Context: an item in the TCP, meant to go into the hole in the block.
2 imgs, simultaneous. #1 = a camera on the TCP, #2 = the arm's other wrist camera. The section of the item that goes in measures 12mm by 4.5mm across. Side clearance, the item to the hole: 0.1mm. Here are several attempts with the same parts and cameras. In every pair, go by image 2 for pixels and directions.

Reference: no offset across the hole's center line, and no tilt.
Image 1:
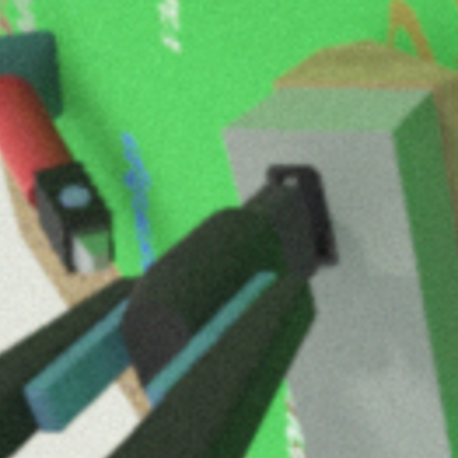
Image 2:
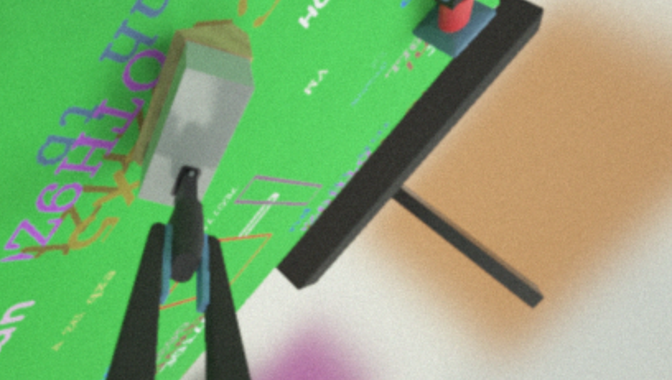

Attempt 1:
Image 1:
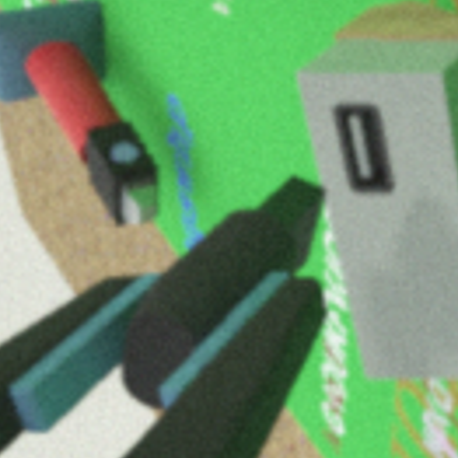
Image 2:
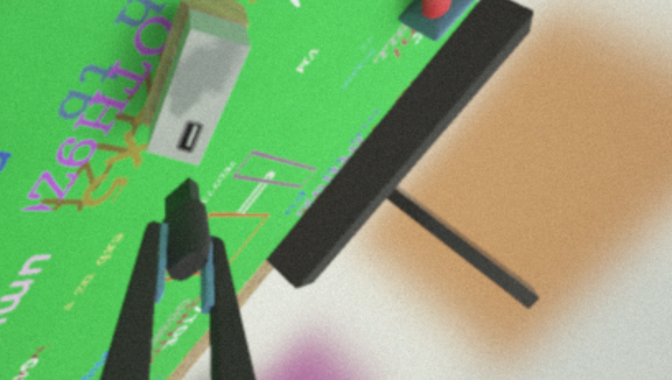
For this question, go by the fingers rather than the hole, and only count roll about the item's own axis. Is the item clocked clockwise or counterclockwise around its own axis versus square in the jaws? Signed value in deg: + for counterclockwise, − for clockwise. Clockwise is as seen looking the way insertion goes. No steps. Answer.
-24.9

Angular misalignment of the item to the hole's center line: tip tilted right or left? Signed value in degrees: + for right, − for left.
-4.2

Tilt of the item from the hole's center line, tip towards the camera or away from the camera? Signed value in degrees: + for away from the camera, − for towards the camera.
1.4

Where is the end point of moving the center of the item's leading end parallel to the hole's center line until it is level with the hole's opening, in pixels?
(182, 139)

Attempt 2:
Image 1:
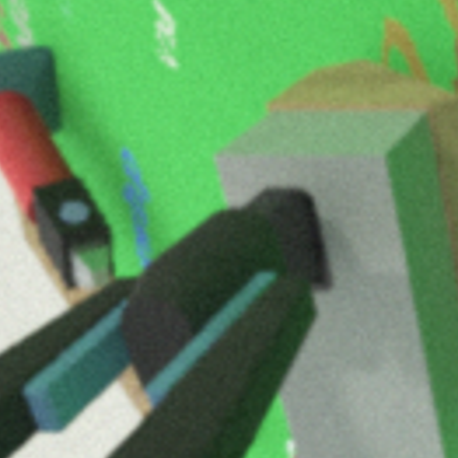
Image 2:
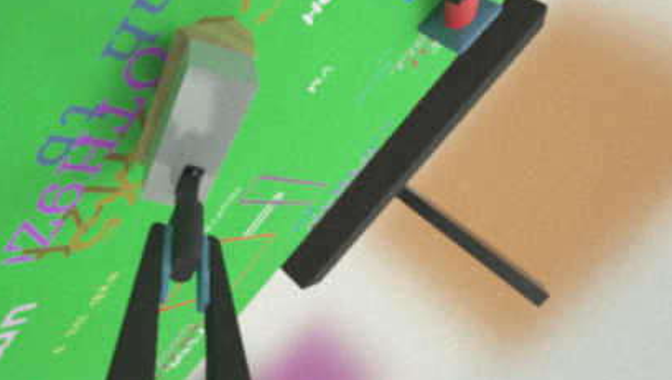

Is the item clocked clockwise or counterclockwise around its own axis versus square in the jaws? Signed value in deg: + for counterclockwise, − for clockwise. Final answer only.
0.3

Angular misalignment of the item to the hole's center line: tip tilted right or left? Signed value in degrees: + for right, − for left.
1.1

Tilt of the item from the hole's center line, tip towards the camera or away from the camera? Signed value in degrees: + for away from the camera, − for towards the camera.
-1.6

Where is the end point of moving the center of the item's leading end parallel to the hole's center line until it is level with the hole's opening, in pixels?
(186, 186)
